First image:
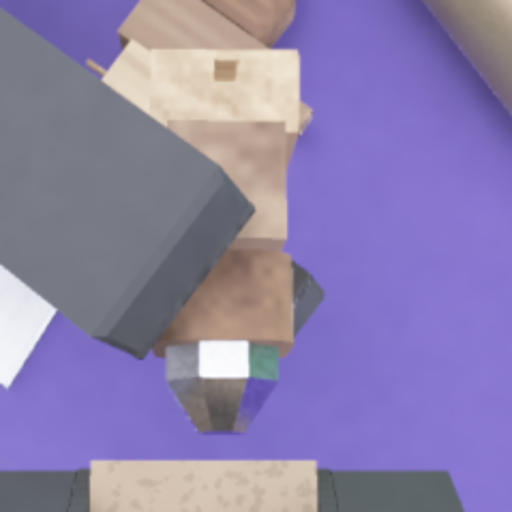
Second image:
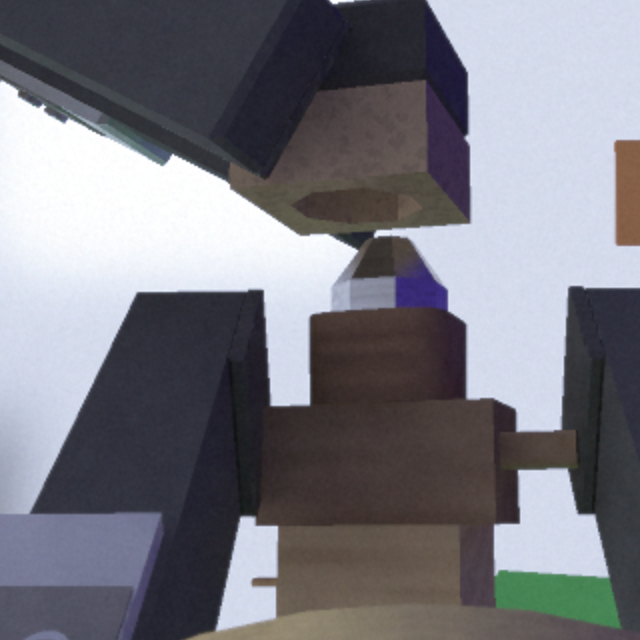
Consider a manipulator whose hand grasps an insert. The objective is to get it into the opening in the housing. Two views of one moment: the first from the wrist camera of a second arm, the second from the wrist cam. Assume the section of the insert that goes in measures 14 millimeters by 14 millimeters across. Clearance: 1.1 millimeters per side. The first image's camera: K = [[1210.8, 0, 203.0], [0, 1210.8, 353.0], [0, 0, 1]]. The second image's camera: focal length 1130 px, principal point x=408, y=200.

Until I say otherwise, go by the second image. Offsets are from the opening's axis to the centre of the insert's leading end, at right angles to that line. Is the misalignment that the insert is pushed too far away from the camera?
Yes
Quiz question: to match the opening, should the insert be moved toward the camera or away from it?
Toward it
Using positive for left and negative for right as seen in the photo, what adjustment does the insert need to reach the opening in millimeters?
+4 mm
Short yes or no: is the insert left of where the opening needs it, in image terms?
No
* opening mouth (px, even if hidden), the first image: x=203, y=466
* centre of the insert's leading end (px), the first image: x=221, y=433
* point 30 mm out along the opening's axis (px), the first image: x=203, y=226
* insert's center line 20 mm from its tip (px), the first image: x=221, y=276
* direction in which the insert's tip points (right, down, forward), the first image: [0.00, 0.99, -0.14]
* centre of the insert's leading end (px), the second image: x=389, y=241
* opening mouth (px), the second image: x=357, y=207
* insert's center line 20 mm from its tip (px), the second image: x=389, y=395
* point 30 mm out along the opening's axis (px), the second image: x=355, y=441
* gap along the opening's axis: 4 mm
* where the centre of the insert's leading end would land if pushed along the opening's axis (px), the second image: x=389, y=209
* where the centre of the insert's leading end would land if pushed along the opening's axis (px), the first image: x=221, y=467
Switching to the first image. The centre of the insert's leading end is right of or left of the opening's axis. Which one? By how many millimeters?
2 mm right
